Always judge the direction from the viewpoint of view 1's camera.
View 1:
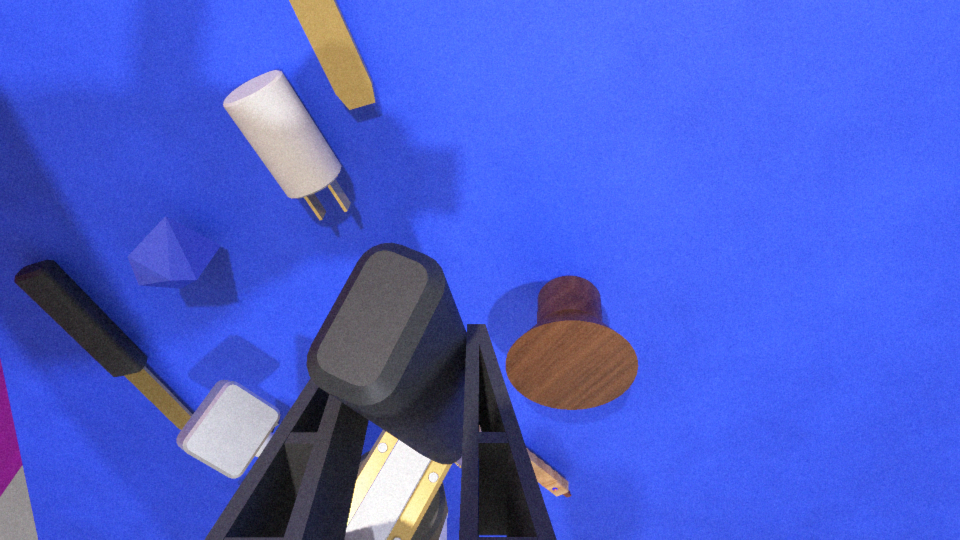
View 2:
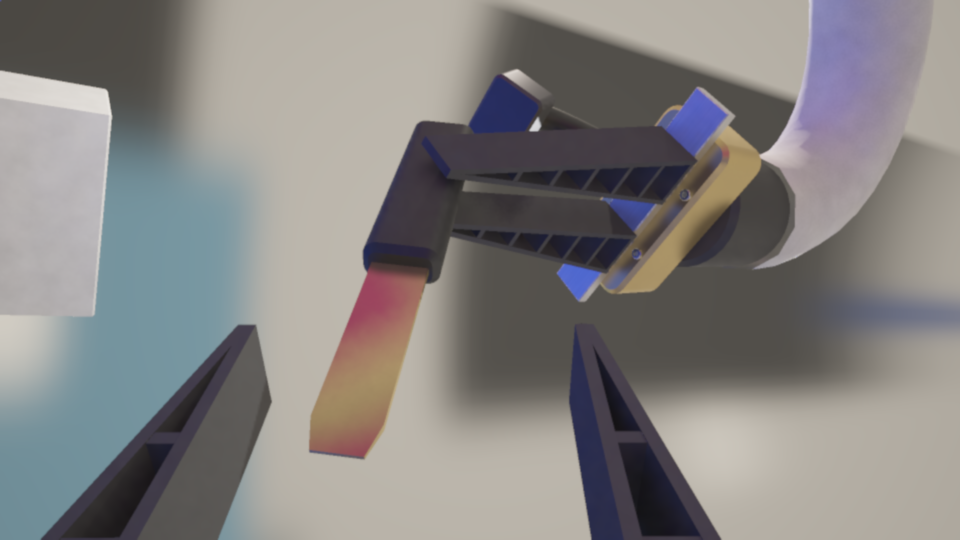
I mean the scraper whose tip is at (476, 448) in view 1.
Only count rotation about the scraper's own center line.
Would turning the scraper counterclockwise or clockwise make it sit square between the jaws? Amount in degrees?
counterclockwise, 25°
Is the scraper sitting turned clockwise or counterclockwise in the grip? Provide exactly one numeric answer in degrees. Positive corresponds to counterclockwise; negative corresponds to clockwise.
-25
